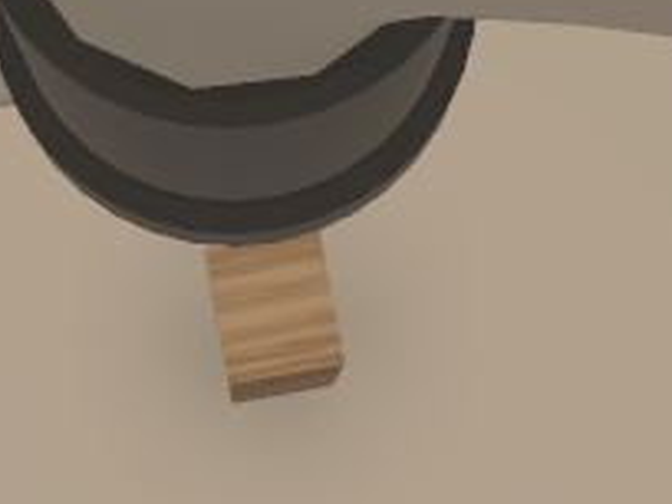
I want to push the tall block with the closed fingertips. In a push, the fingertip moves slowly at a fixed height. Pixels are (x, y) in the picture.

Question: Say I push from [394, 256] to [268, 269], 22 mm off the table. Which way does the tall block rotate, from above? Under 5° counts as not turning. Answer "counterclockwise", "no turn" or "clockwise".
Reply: counterclockwise
